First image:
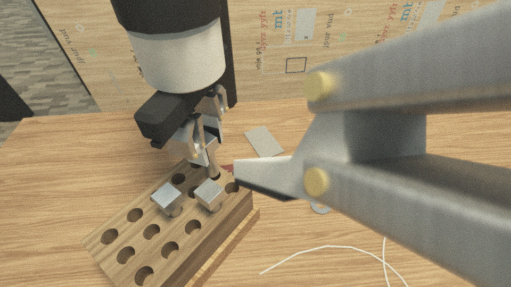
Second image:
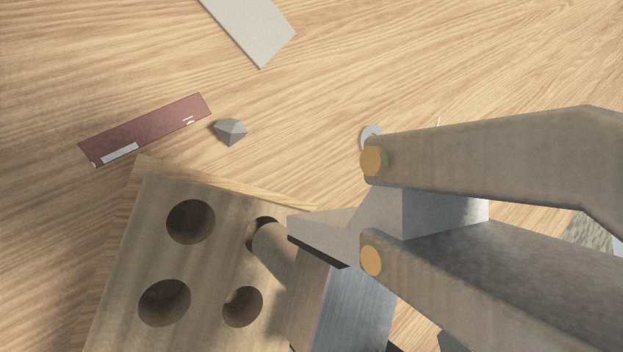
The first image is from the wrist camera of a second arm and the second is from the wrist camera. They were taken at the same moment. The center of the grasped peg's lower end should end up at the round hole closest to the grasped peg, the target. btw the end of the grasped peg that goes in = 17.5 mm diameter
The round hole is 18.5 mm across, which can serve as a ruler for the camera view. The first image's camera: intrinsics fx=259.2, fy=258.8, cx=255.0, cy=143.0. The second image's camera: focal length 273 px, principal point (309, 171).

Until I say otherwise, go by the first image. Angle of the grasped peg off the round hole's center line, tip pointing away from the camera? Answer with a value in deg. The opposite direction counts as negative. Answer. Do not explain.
-1

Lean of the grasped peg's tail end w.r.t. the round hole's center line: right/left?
Left

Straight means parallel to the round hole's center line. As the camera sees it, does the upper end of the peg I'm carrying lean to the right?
No

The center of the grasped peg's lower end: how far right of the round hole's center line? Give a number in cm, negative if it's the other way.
0.0
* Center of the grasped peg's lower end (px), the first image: (212, 171)
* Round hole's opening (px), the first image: (213, 175)
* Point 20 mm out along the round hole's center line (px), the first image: (211, 165)
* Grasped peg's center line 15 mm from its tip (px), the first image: (210, 164)
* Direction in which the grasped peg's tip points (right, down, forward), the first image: [0.07, 0.67, 0.73]
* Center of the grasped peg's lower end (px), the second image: (271, 242)
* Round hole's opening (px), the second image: (263, 235)
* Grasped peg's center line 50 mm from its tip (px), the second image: (335, 292)
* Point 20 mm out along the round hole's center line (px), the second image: (282, 247)
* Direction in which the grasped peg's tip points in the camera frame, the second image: [-0.46, -0.04, 0.88]
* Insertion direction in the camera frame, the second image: [-0.50, -0.03, 0.86]
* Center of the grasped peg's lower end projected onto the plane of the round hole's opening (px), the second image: (264, 237)
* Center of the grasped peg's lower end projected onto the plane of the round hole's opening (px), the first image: (213, 175)

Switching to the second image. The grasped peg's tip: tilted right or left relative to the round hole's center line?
Right

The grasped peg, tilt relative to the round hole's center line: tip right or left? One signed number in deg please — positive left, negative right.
-3
